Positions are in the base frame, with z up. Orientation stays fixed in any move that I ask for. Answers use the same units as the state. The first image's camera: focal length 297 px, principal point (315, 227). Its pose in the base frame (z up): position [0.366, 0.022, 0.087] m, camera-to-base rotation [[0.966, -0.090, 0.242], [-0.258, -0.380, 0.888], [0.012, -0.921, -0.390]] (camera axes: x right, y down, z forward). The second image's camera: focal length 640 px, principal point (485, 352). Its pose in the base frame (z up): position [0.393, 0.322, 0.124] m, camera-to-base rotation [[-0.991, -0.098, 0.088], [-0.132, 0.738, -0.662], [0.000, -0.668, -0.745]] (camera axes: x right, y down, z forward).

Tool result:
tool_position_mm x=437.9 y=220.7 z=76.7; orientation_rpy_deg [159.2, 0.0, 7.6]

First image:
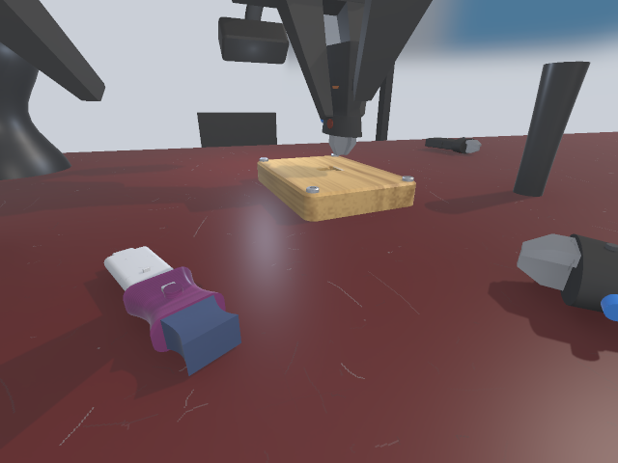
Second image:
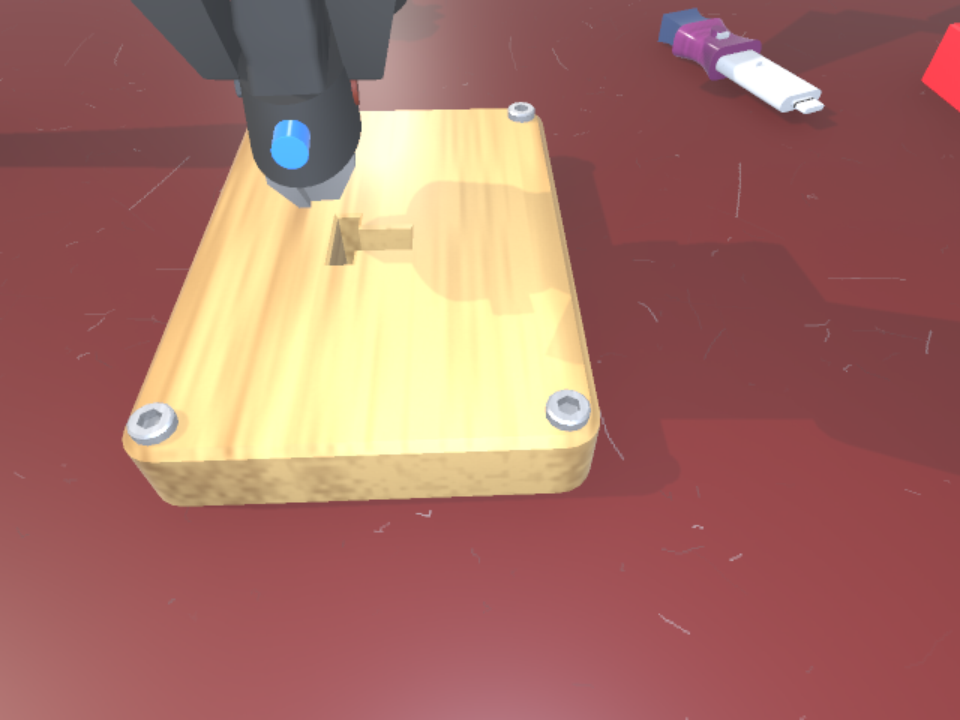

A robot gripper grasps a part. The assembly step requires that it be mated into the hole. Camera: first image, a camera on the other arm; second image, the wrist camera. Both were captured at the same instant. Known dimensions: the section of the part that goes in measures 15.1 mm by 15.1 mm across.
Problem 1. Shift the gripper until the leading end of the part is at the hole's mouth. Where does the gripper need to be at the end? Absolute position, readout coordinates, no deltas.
x=429.4 y=219.9 z=67.1
